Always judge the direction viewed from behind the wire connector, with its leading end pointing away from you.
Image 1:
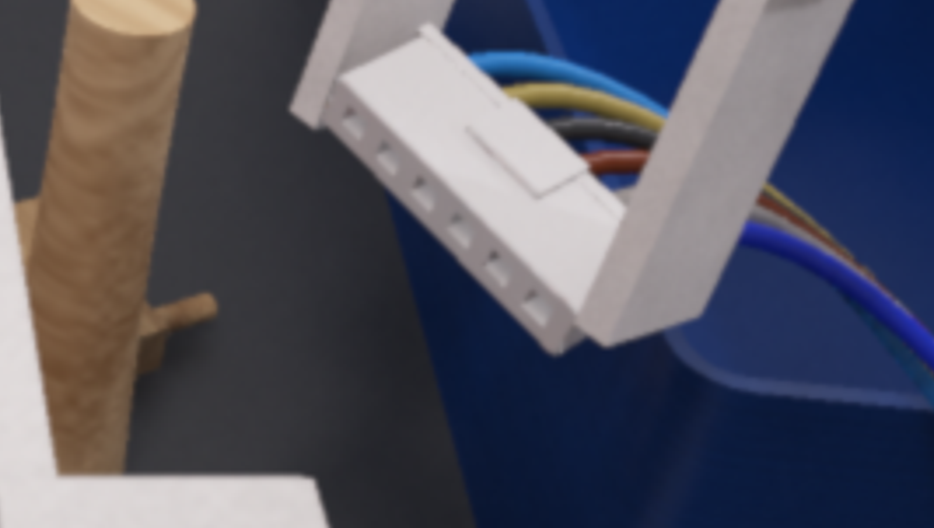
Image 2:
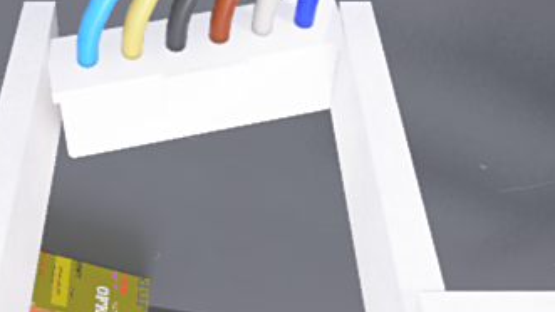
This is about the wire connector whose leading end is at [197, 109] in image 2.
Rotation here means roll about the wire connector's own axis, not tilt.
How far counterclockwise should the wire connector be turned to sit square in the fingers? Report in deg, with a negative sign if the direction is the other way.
-13

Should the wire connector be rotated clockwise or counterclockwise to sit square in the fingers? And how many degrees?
13° clockwise

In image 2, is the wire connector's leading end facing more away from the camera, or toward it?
away

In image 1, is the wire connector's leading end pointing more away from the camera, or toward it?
toward
